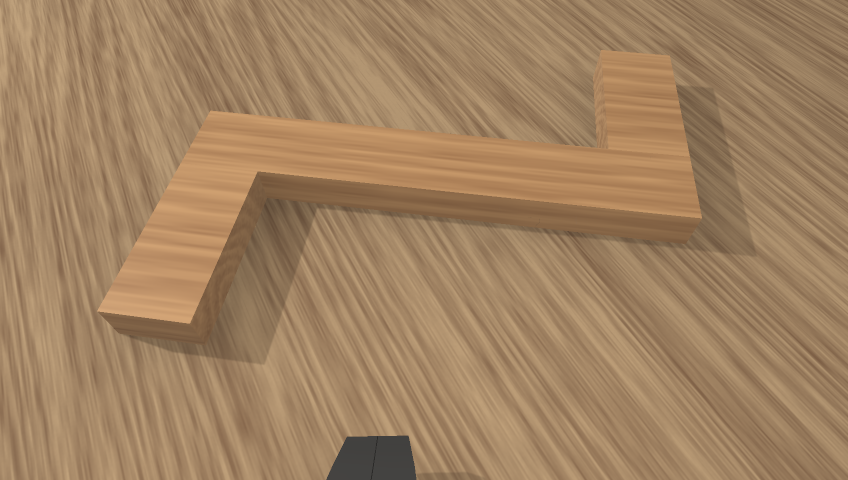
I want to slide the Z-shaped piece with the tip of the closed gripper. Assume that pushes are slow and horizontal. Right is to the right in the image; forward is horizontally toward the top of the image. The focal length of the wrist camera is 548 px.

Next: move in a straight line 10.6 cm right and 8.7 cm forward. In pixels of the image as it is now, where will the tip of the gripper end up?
(733, 162)

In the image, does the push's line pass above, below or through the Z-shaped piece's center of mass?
Below it

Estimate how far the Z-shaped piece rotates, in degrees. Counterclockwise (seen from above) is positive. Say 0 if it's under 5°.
10
